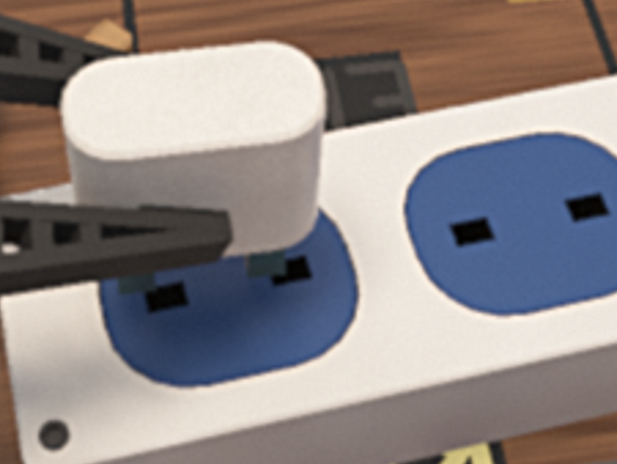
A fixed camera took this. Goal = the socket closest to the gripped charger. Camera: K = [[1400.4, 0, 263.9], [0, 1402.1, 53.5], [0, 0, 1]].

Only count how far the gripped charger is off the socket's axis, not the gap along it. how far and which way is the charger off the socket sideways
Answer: 4.7 mm left

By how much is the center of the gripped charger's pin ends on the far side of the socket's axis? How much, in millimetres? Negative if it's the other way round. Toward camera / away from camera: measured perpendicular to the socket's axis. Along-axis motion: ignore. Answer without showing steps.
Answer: -0.5

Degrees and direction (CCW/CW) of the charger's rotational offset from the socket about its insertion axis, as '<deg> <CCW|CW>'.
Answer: 5.1 CW

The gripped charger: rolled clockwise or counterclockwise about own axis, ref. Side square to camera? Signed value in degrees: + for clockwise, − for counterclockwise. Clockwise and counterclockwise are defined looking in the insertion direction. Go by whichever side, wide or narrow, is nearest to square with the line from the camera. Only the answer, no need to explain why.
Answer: -5.3

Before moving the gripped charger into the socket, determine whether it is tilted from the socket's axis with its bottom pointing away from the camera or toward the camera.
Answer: Toward

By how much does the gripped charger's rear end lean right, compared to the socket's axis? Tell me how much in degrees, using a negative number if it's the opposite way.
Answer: 0.1

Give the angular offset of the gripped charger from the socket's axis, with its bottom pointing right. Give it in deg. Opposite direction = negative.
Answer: -0.1
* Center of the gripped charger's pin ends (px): (200, 276)
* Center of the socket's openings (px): (228, 283)
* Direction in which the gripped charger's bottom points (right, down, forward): [-0.01, 0.66, 0.75]
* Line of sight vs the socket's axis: 29.4°
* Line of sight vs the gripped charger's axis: 32.6°

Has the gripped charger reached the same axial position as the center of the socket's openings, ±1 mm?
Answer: No
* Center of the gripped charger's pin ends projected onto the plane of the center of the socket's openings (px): (201, 287)
